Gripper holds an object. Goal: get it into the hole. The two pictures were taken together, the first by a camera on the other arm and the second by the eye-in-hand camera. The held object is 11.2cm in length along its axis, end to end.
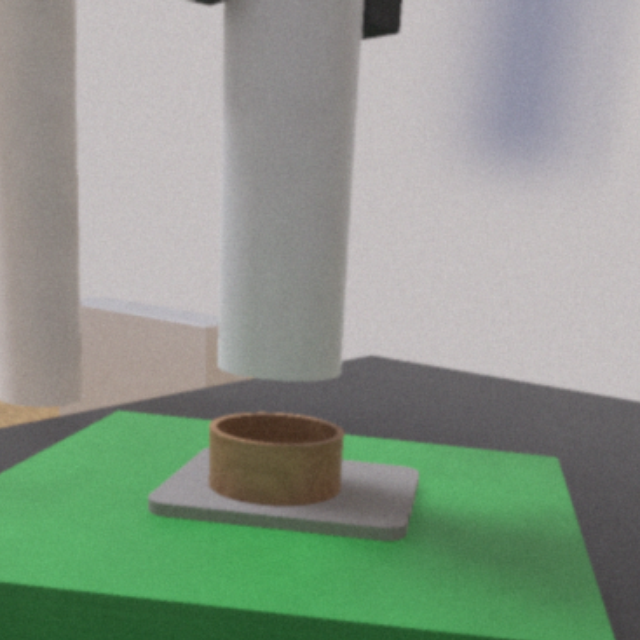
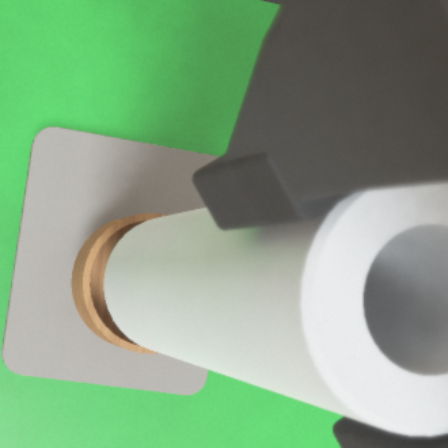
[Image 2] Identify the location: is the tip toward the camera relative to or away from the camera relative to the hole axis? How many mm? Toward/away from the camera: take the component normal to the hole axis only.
0 mm
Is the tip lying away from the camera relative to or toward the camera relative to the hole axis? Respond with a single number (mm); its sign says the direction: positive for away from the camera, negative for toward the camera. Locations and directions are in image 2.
0
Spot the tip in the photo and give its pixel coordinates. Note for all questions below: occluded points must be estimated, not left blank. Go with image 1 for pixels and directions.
(280, 369)
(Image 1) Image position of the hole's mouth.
(277, 428)
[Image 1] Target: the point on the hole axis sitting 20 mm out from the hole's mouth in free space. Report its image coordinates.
(280, 356)
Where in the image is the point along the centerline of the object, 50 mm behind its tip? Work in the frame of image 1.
(287, 174)
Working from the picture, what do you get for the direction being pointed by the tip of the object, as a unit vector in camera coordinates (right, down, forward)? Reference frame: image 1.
[-0.09, 0.94, 0.33]
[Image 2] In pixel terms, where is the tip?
(169, 284)
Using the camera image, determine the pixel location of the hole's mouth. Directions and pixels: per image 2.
(151, 283)
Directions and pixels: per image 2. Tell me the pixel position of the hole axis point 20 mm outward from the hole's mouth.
(173, 284)
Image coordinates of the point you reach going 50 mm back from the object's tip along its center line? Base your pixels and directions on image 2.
(244, 288)
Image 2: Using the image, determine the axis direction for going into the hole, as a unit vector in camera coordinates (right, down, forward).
[-0.20, 0.00, 0.98]
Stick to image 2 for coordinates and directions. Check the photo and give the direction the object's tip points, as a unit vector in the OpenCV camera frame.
[-0.20, 0.00, 0.98]
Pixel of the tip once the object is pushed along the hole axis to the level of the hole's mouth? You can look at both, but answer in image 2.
(151, 283)
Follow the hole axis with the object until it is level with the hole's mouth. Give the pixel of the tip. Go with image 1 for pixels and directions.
(277, 428)
